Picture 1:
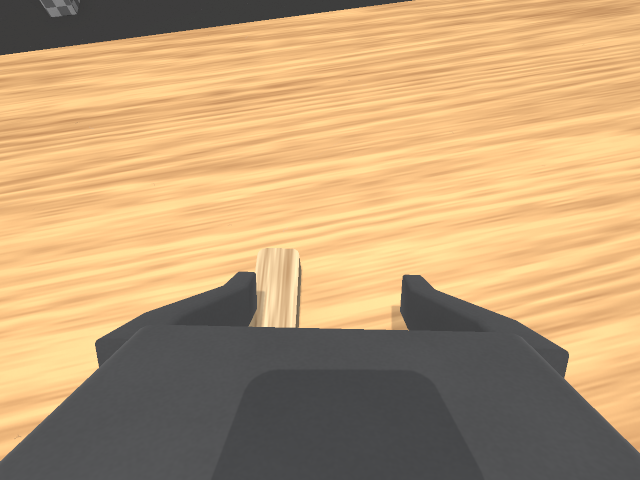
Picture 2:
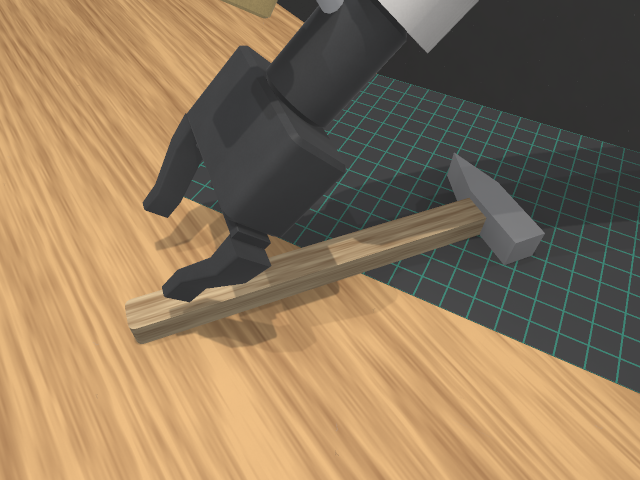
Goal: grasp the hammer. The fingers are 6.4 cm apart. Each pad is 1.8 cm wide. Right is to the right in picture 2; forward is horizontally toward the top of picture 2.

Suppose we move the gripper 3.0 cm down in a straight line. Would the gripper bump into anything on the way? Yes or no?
Yes
